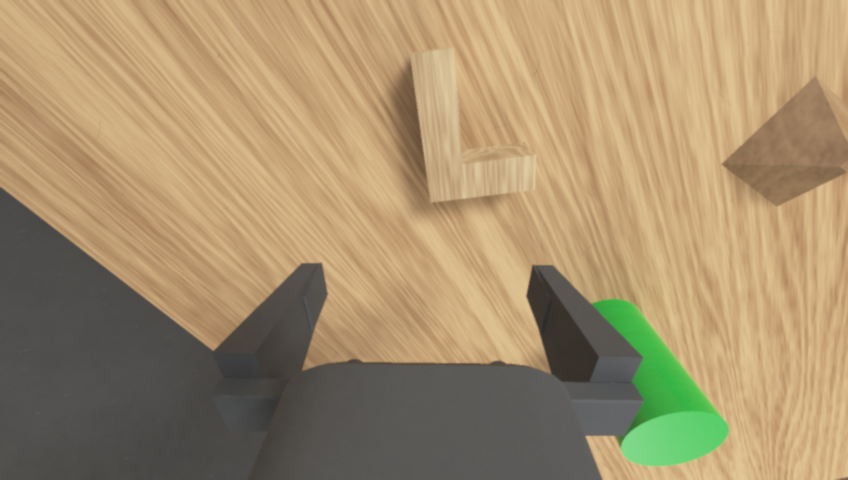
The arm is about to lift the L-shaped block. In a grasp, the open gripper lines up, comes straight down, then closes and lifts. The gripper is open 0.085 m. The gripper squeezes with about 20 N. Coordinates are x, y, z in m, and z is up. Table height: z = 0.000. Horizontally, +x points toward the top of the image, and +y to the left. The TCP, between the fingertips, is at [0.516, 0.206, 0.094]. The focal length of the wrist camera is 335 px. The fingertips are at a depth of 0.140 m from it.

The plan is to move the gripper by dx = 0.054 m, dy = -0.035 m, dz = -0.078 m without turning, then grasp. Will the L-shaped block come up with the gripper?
Yes.

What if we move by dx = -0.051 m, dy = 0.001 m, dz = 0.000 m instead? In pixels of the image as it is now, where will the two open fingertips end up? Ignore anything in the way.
[339, 361] and [511, 363]

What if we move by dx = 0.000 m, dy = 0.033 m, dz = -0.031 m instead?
[275, 240] and [446, 241]

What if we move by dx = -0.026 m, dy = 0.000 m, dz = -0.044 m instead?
[352, 267] and [501, 268]

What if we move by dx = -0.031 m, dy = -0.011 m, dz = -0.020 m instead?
[365, 303] and [530, 305]
